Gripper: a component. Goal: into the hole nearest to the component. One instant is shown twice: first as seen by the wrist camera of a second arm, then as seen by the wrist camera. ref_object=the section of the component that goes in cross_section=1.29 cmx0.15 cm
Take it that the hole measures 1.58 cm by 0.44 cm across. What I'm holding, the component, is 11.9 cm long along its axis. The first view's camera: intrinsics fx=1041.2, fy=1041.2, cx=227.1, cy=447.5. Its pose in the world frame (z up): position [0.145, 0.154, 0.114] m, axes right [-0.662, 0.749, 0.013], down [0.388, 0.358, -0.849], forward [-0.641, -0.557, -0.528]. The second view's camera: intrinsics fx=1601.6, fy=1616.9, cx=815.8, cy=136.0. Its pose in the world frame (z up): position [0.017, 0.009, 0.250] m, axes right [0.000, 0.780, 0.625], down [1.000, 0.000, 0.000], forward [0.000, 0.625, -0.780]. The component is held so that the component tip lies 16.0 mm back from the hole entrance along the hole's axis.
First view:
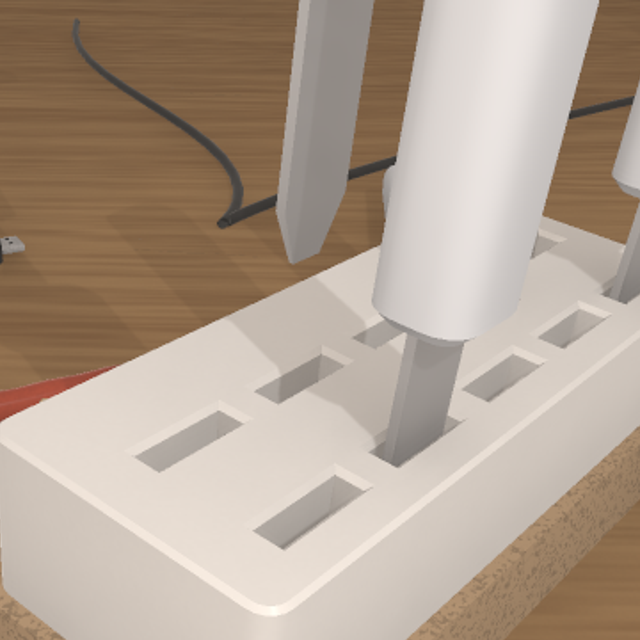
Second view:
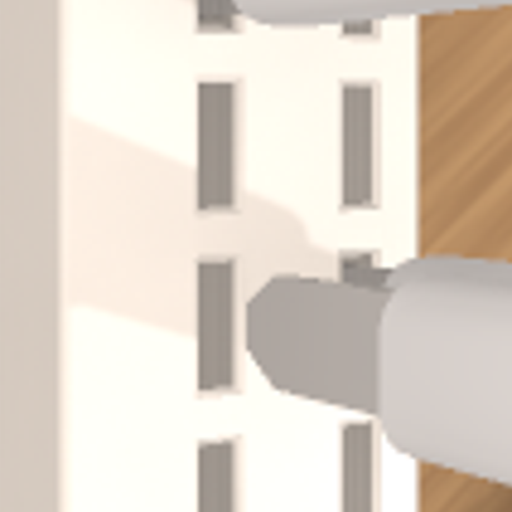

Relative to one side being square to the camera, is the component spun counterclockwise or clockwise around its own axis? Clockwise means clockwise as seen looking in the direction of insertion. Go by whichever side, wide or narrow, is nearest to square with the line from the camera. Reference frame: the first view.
Clockwise

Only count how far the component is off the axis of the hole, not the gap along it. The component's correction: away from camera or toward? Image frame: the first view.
Toward the camera.

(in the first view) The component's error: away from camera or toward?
Away from the camera.
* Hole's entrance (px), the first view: (300, 373)
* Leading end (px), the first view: (304, 257)
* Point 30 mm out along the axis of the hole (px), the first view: (329, 166)
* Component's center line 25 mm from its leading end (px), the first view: (329, 66)
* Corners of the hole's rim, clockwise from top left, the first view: (252, 386), (322, 348), (346, 360), (277, 399)
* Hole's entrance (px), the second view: (219, 326)
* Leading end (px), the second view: (250, 326)
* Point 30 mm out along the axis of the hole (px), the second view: (331, 349)
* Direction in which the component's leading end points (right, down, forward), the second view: [-0.69, 0.00, 0.72]
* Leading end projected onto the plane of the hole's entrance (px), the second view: (194, 315)
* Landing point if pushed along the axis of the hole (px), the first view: (290, 360)
